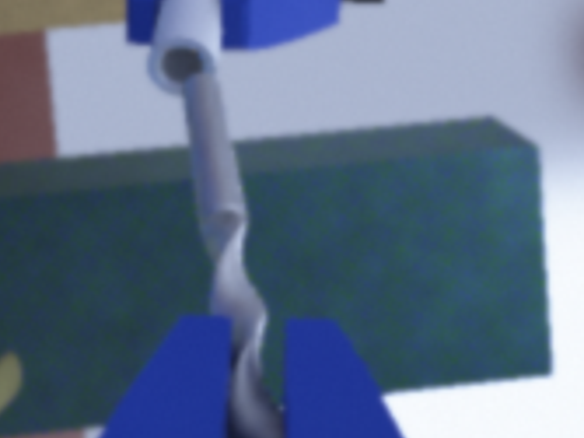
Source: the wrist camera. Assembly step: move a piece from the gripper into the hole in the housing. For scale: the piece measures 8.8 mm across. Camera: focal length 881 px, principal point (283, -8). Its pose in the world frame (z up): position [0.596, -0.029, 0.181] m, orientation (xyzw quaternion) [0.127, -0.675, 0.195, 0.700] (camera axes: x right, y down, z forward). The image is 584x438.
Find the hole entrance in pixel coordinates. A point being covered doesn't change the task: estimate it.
(181, 67)
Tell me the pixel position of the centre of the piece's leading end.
(200, 87)
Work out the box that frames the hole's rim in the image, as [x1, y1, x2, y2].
[160, 49, 202, 85]
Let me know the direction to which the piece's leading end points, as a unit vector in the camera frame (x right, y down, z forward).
[-0.17, -0.45, 0.88]
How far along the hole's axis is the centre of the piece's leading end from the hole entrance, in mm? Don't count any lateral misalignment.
8.3 mm
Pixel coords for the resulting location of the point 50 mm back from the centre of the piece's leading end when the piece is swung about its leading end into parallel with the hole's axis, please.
(176, 242)
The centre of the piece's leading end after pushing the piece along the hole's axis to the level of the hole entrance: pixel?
(204, 68)
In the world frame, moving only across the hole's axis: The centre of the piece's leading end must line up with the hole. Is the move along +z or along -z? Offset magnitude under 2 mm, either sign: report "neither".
-z
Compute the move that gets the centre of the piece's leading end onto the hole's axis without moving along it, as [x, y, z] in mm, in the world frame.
[0.0, -0.6, -5.3]
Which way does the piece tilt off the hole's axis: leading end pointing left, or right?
Left
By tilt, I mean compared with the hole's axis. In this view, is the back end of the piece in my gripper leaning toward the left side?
No
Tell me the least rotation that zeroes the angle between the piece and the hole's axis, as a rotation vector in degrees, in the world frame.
[-8, 6, -1]
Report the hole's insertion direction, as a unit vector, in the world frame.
[-0.60, -0.80, 0.09]
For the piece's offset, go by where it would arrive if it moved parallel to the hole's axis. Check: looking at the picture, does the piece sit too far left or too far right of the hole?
Too far right
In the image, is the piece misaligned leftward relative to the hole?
No
